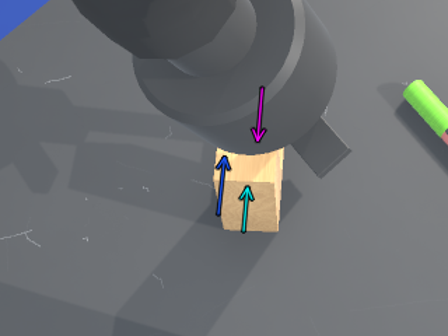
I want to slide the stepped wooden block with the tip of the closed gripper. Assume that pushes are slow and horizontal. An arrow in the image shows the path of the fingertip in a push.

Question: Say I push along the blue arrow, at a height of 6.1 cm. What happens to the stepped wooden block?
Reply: It slides, and turns clockwise by about 30° (seen from above).
